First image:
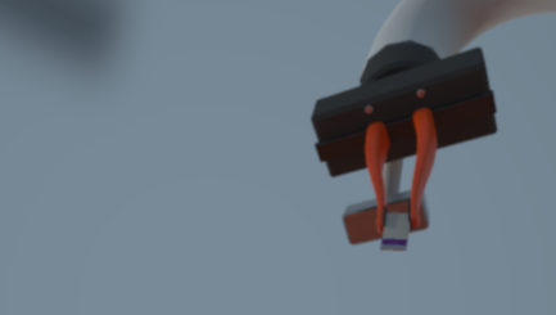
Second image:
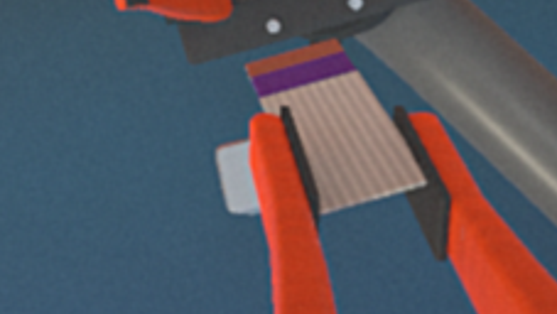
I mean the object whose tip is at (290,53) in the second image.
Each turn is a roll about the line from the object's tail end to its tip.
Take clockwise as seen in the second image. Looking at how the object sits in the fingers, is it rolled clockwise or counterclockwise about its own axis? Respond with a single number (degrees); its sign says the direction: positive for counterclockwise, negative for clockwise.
15
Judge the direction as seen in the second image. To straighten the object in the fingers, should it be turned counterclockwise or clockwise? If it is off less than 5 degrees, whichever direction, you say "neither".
Clockwise
